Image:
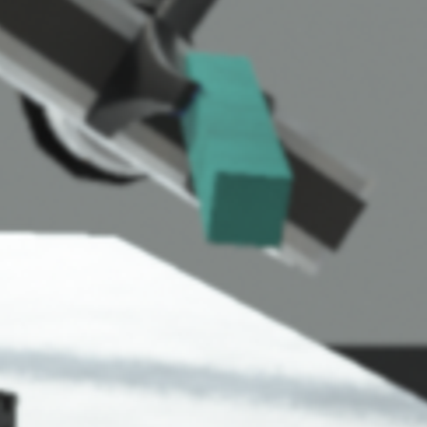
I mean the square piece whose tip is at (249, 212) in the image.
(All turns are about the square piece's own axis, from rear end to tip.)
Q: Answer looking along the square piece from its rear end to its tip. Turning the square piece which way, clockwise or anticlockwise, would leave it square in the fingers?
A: Anticlockwise
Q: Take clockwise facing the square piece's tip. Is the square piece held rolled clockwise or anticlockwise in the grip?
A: Anticlockwise
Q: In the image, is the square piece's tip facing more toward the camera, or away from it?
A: Toward
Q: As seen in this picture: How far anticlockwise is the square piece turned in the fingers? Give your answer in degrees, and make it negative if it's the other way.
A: +29.1
